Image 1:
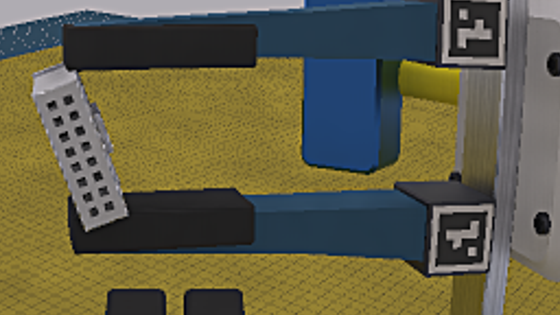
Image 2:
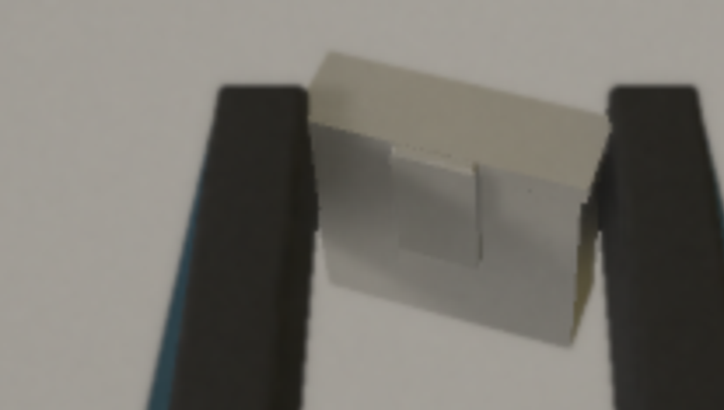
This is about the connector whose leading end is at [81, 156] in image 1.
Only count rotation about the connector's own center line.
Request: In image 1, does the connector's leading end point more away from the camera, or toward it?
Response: toward

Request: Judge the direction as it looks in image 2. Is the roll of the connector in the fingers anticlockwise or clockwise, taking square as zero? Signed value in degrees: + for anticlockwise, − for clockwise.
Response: -19

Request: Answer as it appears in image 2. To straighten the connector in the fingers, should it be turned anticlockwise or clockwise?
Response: anticlockwise

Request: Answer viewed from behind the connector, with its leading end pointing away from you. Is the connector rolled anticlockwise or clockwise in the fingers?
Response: clockwise
